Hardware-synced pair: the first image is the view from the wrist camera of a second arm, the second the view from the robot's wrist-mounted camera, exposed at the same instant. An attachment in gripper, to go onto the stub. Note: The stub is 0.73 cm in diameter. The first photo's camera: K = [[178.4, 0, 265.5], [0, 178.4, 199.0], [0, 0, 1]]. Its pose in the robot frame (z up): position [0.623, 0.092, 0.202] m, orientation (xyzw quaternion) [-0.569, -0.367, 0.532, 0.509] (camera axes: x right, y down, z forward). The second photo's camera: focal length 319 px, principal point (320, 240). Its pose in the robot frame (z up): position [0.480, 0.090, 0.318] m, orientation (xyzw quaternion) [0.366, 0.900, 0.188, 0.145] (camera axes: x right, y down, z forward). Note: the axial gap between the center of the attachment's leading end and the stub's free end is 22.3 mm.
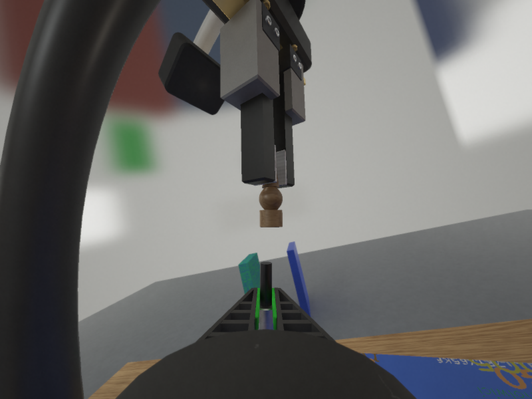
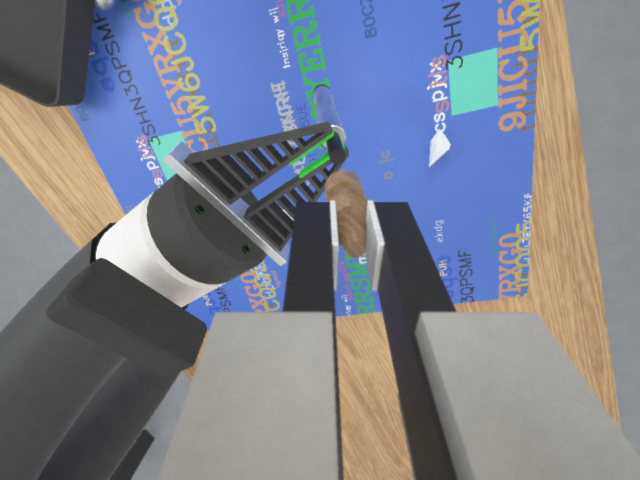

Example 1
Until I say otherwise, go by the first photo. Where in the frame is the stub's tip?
(265, 262)

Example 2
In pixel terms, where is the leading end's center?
(271, 226)

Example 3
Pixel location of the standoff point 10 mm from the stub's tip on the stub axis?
(265, 246)

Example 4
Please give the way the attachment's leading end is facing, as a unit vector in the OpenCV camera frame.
[0.01, 0.99, -0.11]

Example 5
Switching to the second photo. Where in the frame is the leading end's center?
(343, 186)

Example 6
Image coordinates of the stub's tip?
(337, 156)

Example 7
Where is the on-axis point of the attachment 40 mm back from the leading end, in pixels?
(355, 247)

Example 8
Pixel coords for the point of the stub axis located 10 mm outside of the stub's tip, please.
(339, 165)

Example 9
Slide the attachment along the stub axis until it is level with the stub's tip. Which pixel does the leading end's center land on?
(337, 164)

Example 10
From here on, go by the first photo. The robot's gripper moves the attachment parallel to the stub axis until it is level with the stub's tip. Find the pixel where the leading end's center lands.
(271, 263)

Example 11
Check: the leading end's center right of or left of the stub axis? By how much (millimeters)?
Right, 3.3 mm

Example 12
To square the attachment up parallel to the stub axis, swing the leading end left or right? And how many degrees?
Left, 1°

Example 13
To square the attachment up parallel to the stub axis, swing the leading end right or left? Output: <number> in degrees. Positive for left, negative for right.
1

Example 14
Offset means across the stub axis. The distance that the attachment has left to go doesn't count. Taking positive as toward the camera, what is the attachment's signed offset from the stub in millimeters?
+2.0 mm

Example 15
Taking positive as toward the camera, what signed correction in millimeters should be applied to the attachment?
-2.0 mm

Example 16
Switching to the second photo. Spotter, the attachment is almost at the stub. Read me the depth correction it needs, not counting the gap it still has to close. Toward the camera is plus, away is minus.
+3.8 mm

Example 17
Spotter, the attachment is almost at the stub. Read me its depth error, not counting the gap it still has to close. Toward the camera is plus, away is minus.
-3.8 mm
